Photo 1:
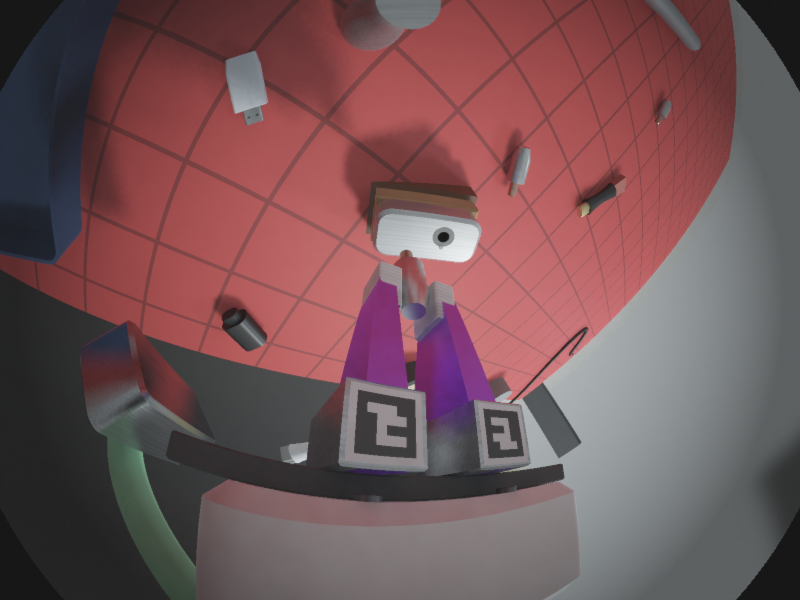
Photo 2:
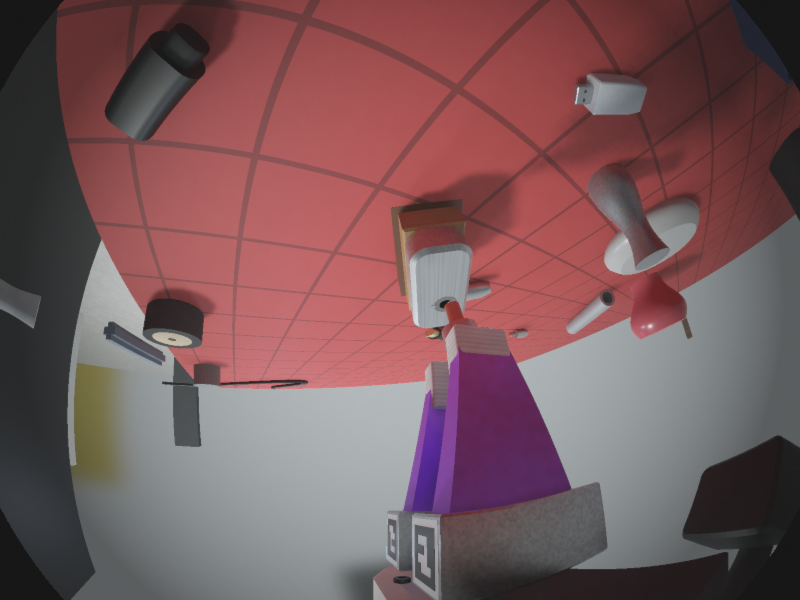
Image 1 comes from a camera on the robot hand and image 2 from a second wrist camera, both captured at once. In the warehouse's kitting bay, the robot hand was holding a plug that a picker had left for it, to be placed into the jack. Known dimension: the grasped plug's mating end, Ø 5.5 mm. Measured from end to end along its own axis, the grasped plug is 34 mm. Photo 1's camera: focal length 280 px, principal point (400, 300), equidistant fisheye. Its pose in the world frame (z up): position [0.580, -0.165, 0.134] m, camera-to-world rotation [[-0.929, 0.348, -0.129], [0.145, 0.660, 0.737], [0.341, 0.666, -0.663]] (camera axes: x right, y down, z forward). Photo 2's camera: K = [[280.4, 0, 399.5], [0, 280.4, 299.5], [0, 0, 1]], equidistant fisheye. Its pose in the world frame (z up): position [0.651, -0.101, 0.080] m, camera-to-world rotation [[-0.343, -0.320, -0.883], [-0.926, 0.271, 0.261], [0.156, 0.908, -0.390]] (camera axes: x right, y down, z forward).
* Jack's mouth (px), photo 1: (443, 237)
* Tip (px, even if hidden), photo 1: (405, 254)
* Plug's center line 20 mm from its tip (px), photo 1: (410, 284)
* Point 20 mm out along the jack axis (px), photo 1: (452, 261)
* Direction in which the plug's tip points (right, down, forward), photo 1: [-0.06, -0.67, 0.74]
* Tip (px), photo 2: (451, 304)
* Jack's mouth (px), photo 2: (445, 304)
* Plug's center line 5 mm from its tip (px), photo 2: (454, 315)
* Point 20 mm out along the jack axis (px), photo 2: (457, 342)
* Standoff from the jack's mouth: 14.6 mm
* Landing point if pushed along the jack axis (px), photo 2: (441, 275)
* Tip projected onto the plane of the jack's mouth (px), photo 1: (403, 236)
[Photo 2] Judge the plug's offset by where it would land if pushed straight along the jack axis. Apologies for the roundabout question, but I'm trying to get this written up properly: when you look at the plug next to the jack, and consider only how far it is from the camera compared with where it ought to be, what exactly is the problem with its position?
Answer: It's too close to the camera
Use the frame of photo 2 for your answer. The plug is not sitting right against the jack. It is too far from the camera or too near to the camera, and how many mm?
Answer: Too near to the camera, by 18.6 mm.
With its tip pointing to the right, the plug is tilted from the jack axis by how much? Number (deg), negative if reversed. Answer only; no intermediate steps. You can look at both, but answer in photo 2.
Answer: 0
